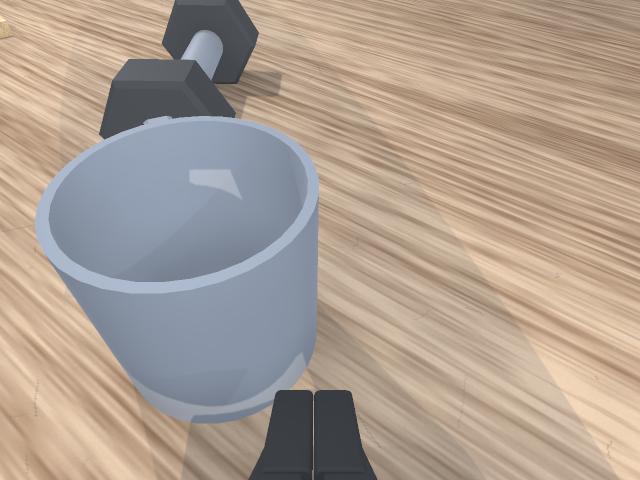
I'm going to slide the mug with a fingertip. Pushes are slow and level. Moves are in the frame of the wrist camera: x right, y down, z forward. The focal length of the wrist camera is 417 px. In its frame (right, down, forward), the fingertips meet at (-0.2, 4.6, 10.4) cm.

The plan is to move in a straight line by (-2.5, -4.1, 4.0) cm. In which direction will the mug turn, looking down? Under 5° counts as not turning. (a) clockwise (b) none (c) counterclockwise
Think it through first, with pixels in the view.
The push goes from (313, 422) to (243, 252).
In the view, it goes mostly up.
The center of mass is at (207, 271). Projected to the push's height, it's at (196, 230).
The push's line passes right of the center of mass.
Pushing up, right of the center of mass, turns it counterclockwise.
Answer: c

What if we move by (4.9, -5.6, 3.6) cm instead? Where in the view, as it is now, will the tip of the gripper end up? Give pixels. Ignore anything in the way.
(460, 209)

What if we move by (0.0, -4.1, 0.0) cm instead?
(313, 258)

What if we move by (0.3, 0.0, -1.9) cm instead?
(324, 463)

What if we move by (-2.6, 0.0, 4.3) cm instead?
(241, 369)

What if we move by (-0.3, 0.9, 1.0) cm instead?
(304, 438)

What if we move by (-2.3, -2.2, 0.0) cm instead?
(220, 334)

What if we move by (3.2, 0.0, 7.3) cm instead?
(391, 347)
